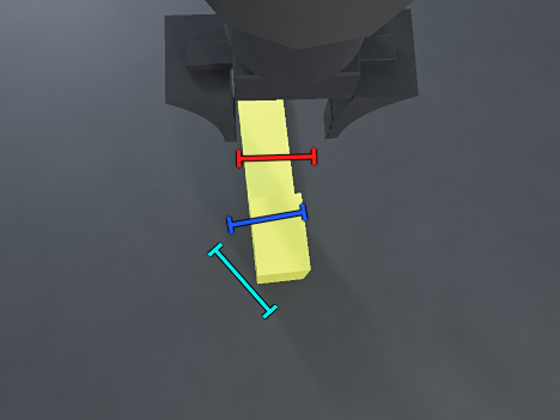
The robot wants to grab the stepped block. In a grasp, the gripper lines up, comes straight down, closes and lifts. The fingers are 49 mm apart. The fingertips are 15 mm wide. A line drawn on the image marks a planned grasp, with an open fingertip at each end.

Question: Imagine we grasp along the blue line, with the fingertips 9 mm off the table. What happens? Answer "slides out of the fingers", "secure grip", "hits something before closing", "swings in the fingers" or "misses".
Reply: secure grip
